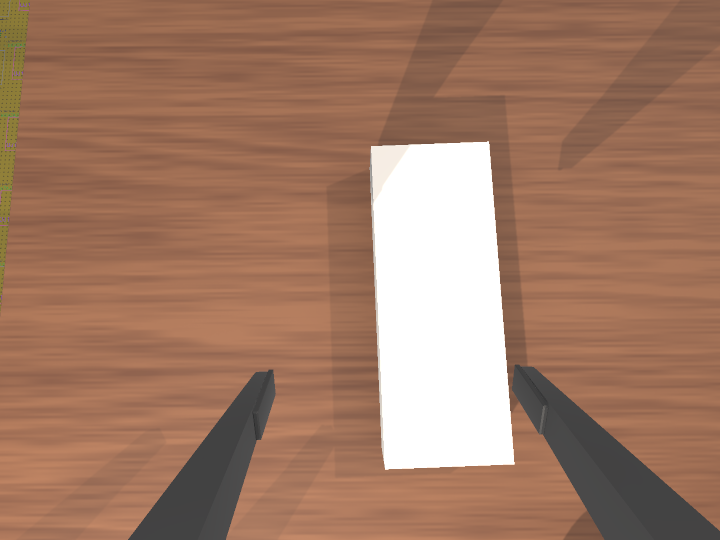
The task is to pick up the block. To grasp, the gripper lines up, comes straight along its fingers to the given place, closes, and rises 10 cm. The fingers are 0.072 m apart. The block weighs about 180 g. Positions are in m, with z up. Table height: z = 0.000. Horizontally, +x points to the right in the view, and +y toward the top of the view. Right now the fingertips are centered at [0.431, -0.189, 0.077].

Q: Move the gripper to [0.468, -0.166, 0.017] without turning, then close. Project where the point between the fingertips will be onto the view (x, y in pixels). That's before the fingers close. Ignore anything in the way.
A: [463, 306]

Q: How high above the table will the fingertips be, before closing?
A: 0.017 m

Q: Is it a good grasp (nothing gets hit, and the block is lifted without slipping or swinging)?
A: No.

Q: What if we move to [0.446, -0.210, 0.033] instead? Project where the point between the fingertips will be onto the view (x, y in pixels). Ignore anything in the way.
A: [423, 415]

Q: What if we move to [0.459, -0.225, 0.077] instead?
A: [492, 505]

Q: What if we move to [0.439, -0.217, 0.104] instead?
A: [441, 523]

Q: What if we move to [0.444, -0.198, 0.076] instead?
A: [436, 410]
